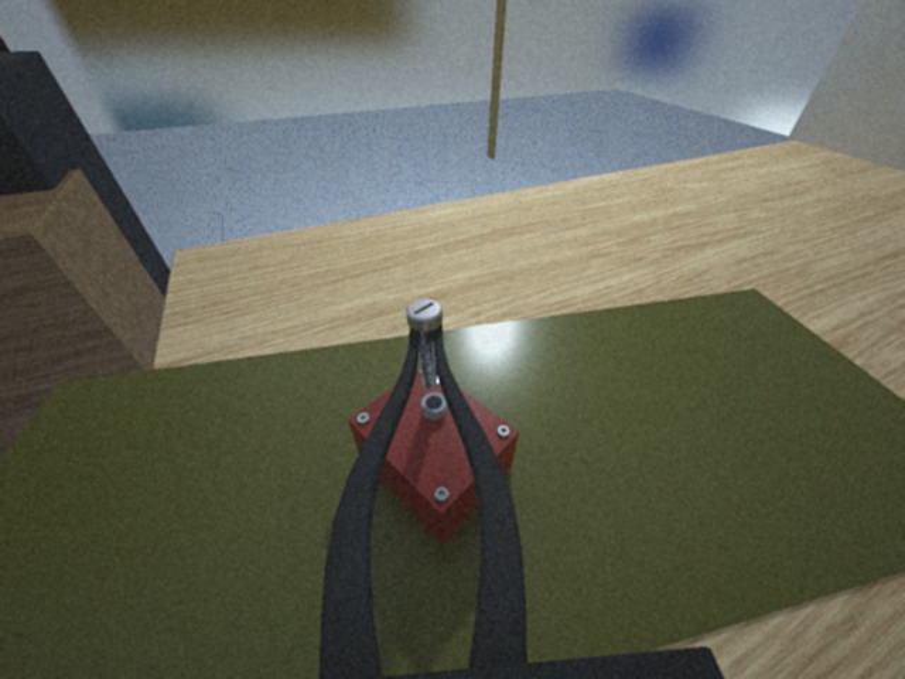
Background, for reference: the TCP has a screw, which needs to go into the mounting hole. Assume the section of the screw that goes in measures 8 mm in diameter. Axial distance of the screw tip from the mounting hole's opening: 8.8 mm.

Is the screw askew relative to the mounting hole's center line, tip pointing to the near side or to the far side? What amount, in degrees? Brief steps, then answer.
If it were straight, the screw would be seen about 40° from end-on
It's seen about 44° from end-on
Its top leans 44 - 40 = 4° to the far side, so its tip points to the near side
Final answer: Near side, 4°
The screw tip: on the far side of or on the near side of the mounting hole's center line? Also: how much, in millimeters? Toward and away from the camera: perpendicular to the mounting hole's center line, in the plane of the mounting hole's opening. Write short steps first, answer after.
Tip at [430, 383], mounting hole at [434, 402]
Gap along the axis ≈ 8.8 mm
Pushed straight in, it lands at [431, 394]
Its miss has a component of 8.0 px to the far side
Scale that way ≈ 1.61 px/mm
Offset = 8.0 / 1.61 = 5.0 mm
Final answer: Far side, 5.0 mm
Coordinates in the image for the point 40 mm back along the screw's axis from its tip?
[424, 317]
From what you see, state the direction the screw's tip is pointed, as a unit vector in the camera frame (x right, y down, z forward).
[0.01, 0.78, 0.62]
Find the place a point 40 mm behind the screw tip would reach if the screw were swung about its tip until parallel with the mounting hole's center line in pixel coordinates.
[426, 321]
